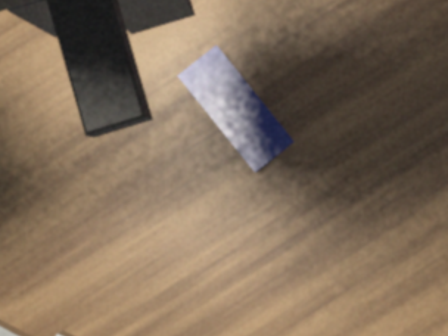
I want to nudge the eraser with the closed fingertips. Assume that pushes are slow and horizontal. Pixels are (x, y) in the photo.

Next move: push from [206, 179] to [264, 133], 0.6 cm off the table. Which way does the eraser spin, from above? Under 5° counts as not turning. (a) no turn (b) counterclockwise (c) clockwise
b
